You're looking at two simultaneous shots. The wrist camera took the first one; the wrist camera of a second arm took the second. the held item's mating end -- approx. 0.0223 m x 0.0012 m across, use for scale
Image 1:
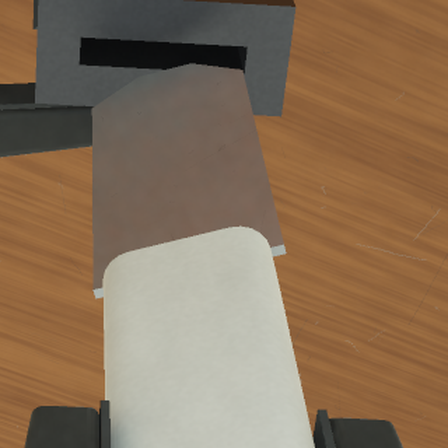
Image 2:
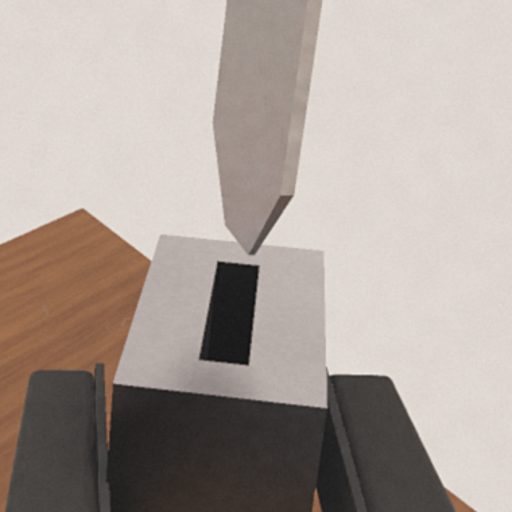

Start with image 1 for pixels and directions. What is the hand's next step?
Roll the held item 18.5° clockwise, as seen from its rear end. Then push it straight in.
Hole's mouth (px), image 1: x=163, y=55
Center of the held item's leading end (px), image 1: x=165, y=72
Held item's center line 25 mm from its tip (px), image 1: x=173, y=142
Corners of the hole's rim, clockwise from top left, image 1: x=80, y=37, x=247, y=46, x=244, y=74, x=79, y=65
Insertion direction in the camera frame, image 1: [-0.02, -0.54, 0.84]
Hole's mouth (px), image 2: x=231, y=308
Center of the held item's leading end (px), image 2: x=239, y=240
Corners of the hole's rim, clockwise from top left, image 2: x=217, y=260, x=259, y=265, x=249, y=365, x=198, y=360
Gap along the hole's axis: 6.9 mm
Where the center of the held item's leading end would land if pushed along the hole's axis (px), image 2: x=231, y=308
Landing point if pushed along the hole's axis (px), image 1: x=163, y=55
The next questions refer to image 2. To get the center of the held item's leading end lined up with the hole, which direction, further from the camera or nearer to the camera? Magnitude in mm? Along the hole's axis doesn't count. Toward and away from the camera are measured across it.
0.0 mm
